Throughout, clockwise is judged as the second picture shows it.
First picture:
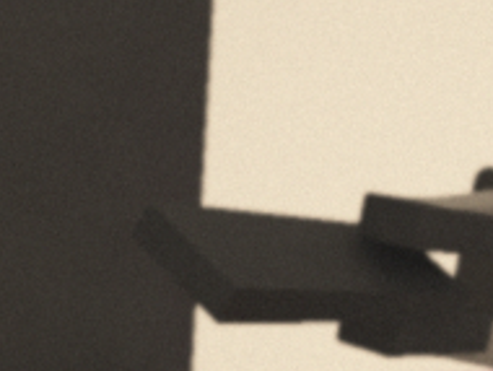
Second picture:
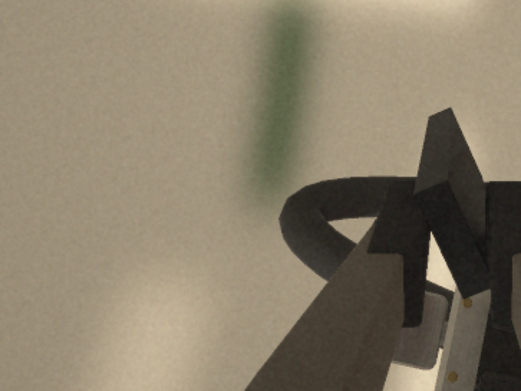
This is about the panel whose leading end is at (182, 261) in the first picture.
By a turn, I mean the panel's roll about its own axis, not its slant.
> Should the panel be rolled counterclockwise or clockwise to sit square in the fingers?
Clockwise

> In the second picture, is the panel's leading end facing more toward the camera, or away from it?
Away
